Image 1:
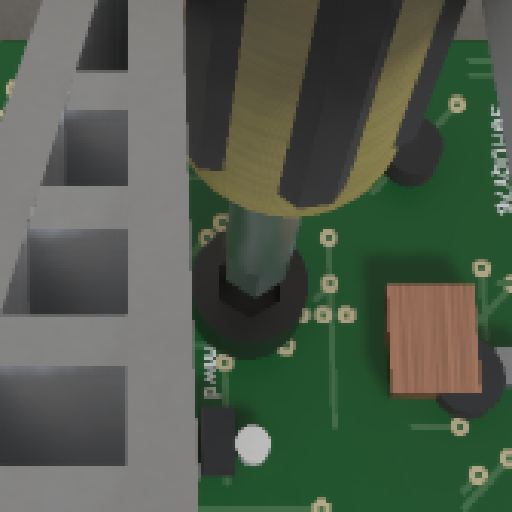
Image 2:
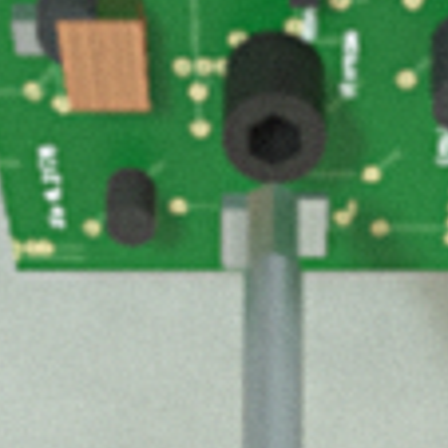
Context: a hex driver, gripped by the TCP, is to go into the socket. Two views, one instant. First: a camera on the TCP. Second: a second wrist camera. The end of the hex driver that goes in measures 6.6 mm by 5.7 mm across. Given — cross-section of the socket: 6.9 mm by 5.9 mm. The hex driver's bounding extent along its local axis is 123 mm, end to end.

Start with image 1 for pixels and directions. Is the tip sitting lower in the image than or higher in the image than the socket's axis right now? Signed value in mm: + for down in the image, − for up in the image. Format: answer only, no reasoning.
0.0

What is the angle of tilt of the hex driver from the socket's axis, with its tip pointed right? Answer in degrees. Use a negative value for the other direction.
-0.1

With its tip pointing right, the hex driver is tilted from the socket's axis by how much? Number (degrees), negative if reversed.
-0.1

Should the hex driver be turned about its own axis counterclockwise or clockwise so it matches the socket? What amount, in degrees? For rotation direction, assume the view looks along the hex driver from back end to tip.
0.0°

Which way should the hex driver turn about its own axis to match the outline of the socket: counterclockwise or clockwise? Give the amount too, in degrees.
0.0°
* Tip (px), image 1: x=254, y=264
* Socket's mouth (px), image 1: x=249, y=283
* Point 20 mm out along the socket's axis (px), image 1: x=258, y=237
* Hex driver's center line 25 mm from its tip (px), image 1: x=267, y=201
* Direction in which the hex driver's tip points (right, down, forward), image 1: [0.00, 0.45, 0.89]
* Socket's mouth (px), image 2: x=274, y=140
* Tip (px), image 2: x=273, y=204
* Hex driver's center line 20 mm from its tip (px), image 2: x=273, y=356
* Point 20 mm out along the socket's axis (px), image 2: x=274, y=288
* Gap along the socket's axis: 8.8 mm
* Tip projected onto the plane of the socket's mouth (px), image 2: x=273, y=140
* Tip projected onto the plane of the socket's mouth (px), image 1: x=250, y=283
